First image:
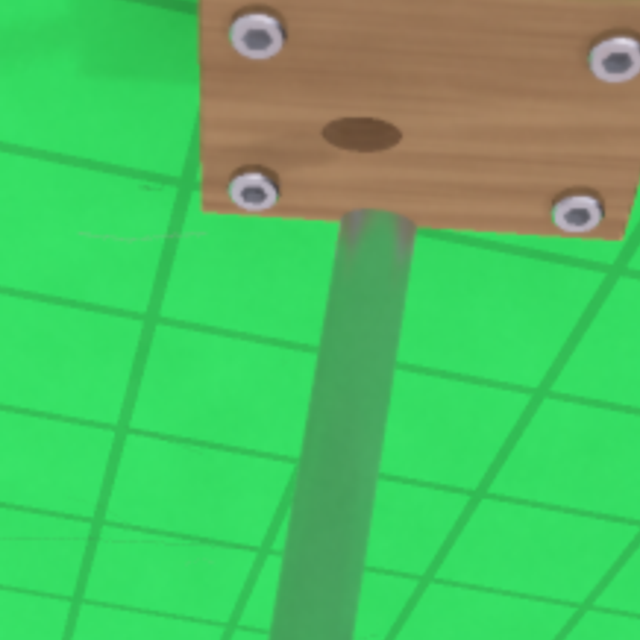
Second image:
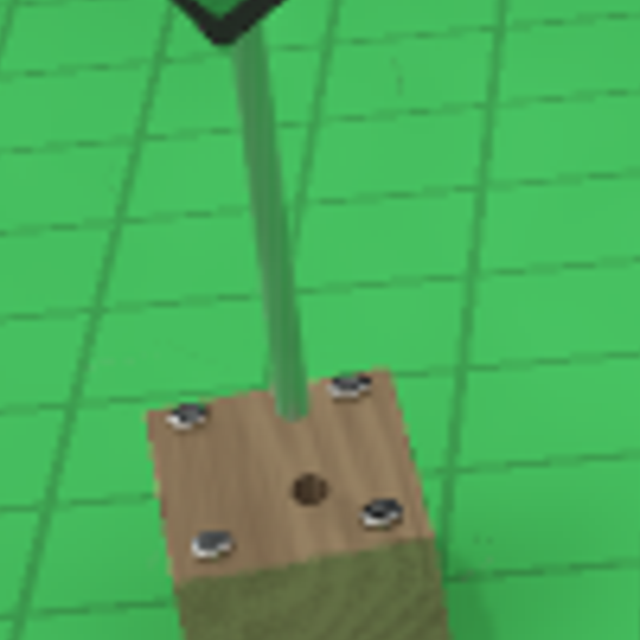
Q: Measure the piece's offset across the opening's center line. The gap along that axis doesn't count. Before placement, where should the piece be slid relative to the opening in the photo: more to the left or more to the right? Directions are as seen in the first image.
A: It should be slid more to the left.
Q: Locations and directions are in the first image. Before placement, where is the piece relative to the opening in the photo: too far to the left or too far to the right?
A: It's too far to the right.
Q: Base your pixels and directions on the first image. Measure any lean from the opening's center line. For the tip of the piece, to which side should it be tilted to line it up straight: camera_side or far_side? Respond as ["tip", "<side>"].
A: ["tip", "far_side"]
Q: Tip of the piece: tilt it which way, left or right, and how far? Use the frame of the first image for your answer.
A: 5° to the left
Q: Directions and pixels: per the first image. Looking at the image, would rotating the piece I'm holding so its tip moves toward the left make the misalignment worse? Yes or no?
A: No
